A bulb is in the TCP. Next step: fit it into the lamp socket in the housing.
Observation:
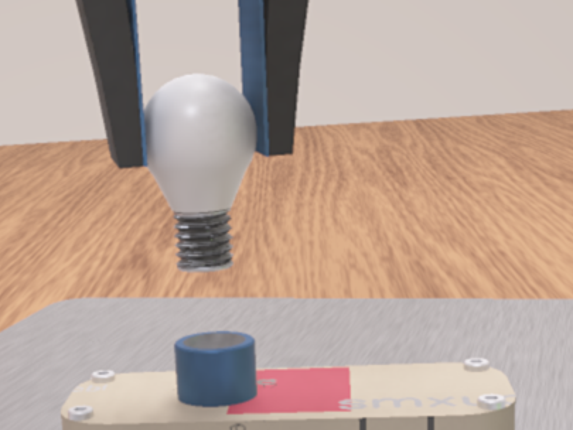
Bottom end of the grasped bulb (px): (205, 267)
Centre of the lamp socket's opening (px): (214, 340)
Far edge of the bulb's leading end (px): (204, 261)
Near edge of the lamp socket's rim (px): (214, 348)
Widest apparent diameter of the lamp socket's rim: 63 px
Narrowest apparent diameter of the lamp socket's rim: 15 px
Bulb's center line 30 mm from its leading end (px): (196, 115)
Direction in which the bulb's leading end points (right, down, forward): [0.07, 0.95, 0.31]
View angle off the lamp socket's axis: 75.9°
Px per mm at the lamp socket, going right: 4.8
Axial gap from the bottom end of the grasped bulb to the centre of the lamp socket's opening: 16.5 mm
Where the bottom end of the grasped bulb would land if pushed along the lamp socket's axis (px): (209, 345)

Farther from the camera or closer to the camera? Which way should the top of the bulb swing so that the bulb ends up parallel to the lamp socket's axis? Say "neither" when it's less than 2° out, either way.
neither

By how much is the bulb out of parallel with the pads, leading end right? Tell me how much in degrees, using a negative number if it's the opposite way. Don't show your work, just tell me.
0.0

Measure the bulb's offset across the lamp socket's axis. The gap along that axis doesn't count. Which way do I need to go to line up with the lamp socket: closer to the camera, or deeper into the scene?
Deeper into the scene.

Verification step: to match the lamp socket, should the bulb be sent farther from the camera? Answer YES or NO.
YES
